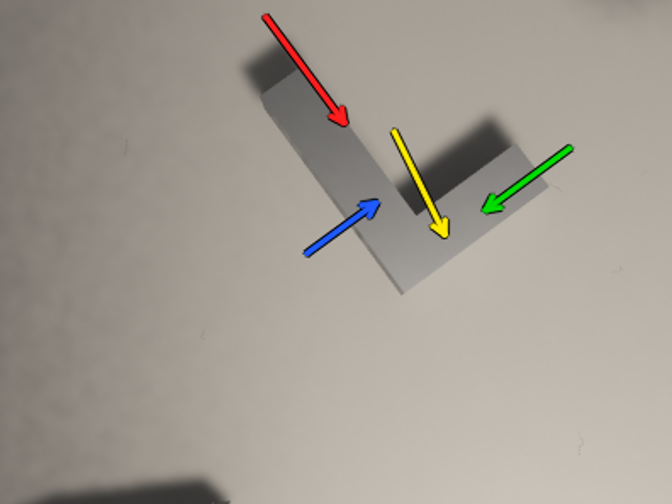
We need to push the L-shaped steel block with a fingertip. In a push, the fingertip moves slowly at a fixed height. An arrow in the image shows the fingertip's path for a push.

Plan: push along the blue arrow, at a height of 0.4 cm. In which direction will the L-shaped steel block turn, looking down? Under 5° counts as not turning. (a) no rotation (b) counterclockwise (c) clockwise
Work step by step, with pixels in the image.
The push goes from (306, 253) to (376, 202).
In the image, it goes mostly right.
The center of mass is at (395, 189).
The push's line passes through the center of mass.
Pushing right, through the center of mass, slides it with almost no turn.
Answer: a
